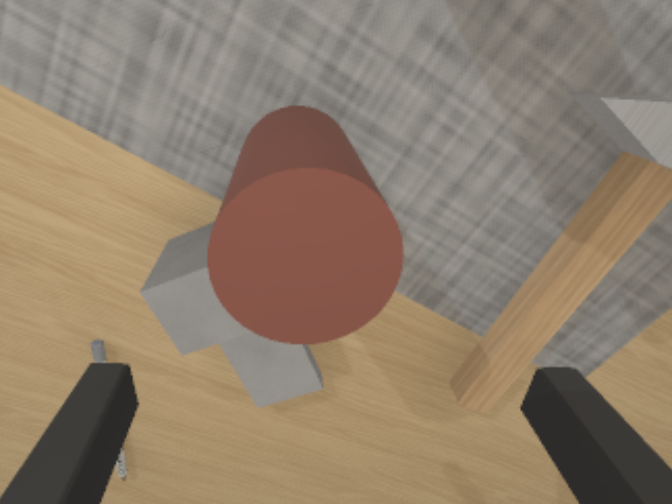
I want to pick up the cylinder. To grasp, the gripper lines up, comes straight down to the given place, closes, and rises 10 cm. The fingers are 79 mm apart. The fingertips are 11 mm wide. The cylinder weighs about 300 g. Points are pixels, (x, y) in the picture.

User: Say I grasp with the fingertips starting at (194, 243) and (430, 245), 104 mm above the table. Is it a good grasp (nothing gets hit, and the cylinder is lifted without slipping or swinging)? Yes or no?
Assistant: Yes
